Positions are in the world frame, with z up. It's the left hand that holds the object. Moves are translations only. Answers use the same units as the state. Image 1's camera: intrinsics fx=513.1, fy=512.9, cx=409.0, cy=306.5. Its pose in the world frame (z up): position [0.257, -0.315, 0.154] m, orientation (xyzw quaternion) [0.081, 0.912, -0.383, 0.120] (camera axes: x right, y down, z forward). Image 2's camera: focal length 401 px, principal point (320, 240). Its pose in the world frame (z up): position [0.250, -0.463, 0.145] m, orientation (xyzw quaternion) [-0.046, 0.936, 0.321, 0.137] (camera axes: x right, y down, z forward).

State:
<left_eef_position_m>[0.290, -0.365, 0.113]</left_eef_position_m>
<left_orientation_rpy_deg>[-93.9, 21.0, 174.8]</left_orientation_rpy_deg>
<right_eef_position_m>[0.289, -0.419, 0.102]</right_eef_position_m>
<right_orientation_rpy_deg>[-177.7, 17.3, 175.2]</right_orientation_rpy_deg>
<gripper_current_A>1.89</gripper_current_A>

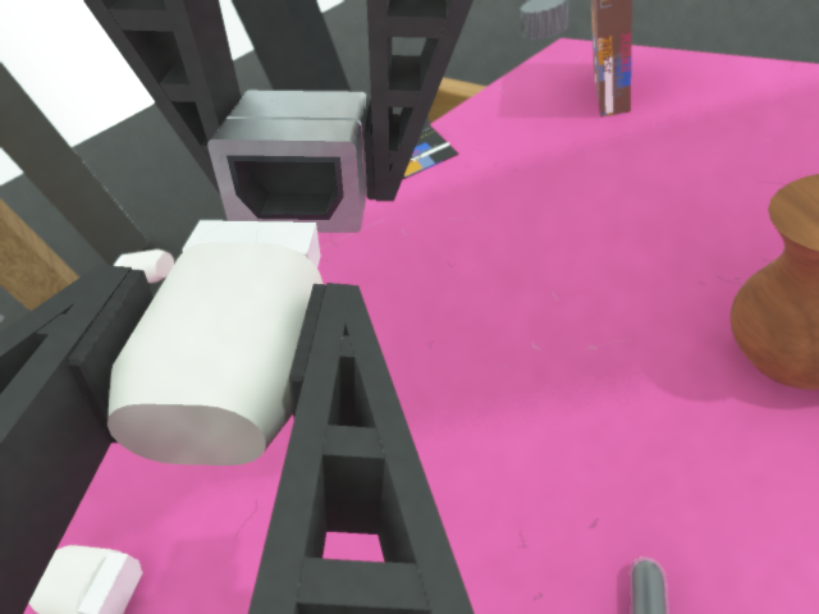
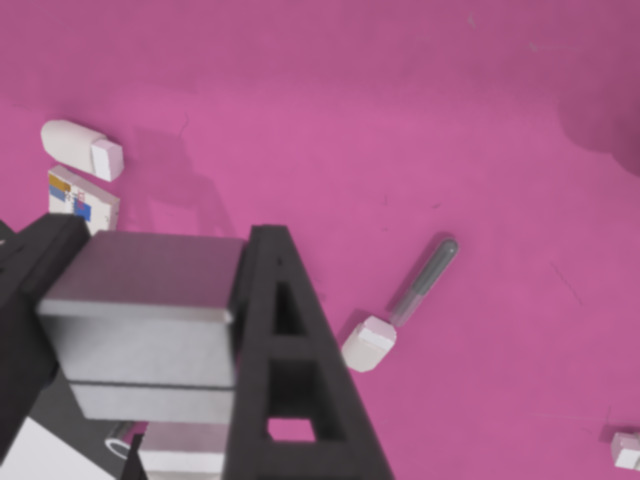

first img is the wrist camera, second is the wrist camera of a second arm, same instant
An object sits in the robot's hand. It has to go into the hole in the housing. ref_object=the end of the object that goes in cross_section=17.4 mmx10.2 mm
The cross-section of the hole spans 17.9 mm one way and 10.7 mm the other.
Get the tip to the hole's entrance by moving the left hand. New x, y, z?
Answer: [0.289, -0.384, 0.112]
